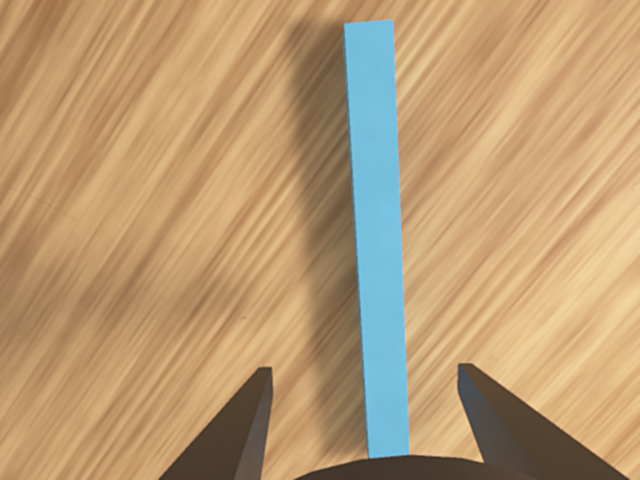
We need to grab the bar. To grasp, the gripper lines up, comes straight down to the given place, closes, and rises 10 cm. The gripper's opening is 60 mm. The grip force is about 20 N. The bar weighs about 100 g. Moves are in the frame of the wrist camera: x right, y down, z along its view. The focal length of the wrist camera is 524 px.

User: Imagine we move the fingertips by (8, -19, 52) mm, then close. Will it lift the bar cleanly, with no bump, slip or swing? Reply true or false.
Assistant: false
